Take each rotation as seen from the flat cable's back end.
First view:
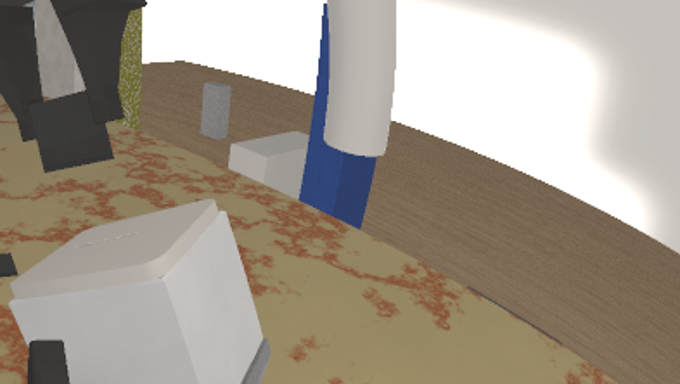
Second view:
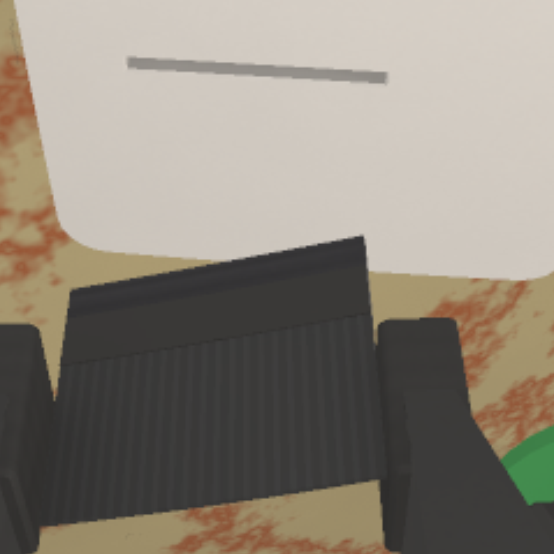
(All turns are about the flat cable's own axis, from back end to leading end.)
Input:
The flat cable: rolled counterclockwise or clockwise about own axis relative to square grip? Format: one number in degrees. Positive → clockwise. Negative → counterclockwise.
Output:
-13

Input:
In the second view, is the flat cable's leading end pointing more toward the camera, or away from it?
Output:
Away
